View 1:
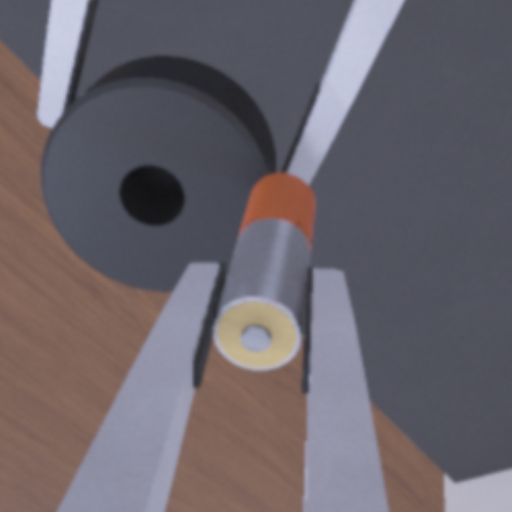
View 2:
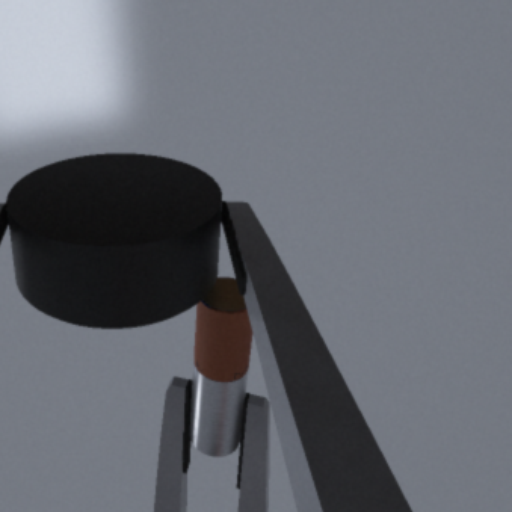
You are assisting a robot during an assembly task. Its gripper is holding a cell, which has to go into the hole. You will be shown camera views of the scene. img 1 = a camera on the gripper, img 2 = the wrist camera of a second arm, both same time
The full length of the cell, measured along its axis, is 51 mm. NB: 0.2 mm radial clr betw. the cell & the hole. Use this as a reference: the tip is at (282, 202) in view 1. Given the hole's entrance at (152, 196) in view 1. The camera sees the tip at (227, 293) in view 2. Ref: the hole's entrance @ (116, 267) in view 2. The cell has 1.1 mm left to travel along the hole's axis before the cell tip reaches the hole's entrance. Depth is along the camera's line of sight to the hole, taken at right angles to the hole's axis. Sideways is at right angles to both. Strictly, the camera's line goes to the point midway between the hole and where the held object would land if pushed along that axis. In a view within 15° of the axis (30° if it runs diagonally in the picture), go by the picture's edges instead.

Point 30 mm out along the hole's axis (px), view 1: (117, 259)
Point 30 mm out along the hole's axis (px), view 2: (119, 358)
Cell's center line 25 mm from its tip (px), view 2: (220, 370)
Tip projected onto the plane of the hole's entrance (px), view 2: (227, 289)
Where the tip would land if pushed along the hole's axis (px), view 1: (283, 200)

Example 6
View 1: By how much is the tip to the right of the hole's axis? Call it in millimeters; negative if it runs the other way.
+27

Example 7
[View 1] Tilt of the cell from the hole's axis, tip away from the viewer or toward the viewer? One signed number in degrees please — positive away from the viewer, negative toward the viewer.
-2.1

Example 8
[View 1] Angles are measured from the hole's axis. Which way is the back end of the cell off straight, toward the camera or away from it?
Away from the camera, by 2.1°.
